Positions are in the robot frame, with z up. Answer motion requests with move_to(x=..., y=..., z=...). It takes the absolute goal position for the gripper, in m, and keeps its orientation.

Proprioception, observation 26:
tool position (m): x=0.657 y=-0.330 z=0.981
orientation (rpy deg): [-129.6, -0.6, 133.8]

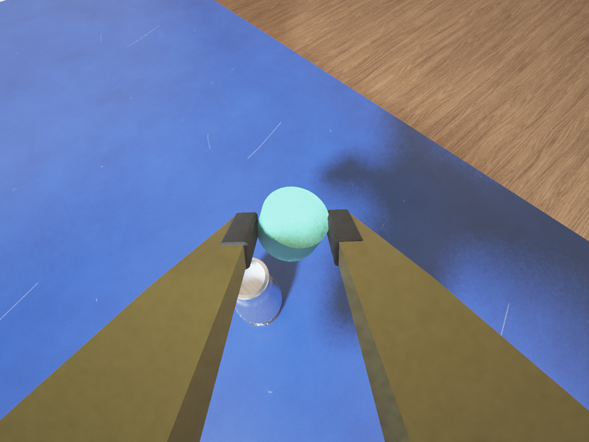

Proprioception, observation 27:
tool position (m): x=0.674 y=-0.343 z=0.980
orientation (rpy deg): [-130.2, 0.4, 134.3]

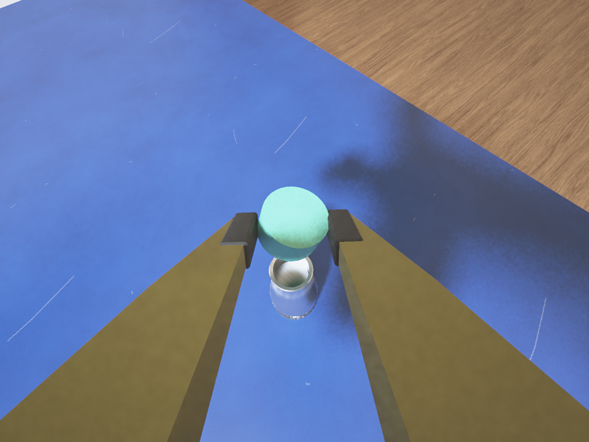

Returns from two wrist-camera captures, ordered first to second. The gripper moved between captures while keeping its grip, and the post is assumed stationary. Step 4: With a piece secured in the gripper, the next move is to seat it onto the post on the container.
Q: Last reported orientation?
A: [-130.2, 0.4, 134.3]
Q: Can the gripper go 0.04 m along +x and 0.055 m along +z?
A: move_to(x=0.714, y=-0.343, z=1.035)
